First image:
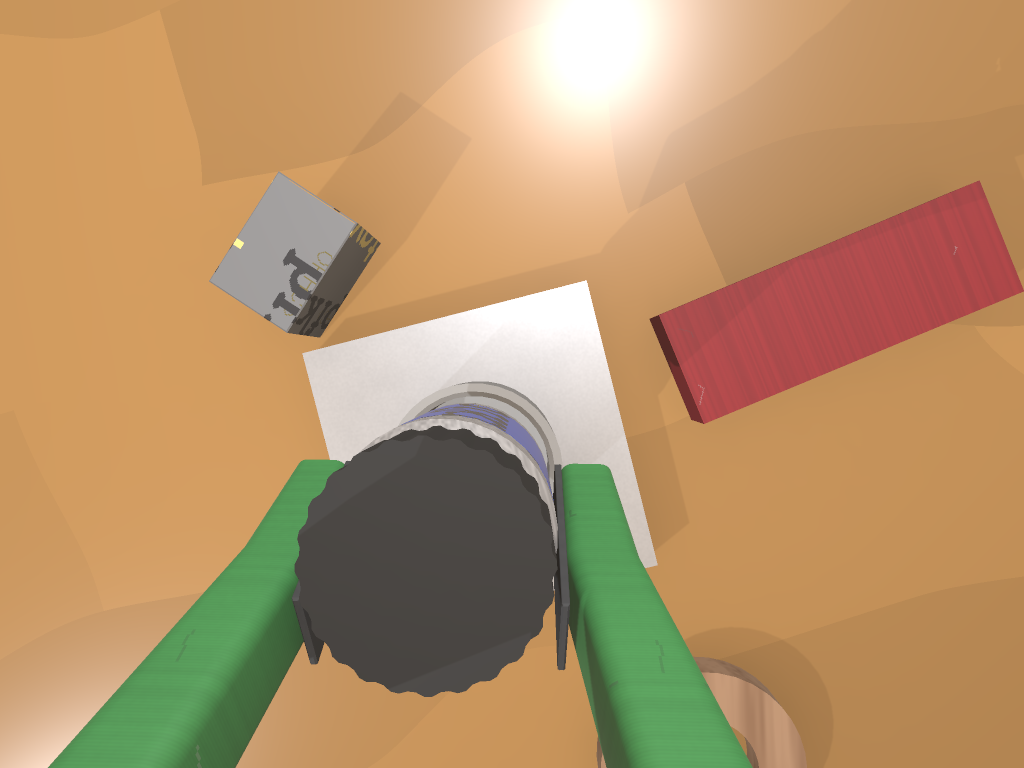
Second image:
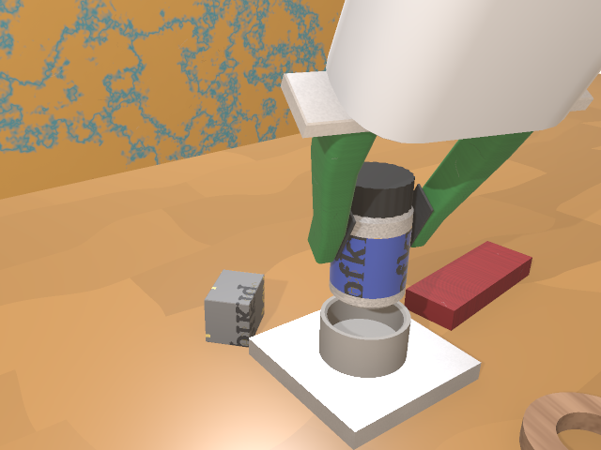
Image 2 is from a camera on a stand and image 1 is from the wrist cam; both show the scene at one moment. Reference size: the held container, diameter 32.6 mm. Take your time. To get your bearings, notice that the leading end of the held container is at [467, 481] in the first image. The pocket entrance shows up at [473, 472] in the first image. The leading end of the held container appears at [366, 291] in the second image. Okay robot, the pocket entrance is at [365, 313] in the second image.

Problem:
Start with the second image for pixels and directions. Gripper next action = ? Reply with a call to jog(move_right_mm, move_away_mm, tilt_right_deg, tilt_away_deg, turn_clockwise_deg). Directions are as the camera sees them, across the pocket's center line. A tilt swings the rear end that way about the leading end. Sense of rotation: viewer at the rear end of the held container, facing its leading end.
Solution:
jog(0.2, 0.2, 0, 0, 0)
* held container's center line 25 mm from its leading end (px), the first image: [453, 510]
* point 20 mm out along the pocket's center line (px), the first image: [465, 490]
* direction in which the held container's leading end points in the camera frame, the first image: [0.02, -0.03, 1.00]
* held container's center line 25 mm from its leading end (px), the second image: [370, 239]
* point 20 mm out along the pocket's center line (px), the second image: [368, 273]
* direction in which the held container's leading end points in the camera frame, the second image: [-0.02, 0.91, 0.42]
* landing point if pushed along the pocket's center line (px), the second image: [364, 313]
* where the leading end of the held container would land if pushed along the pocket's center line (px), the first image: [472, 472]
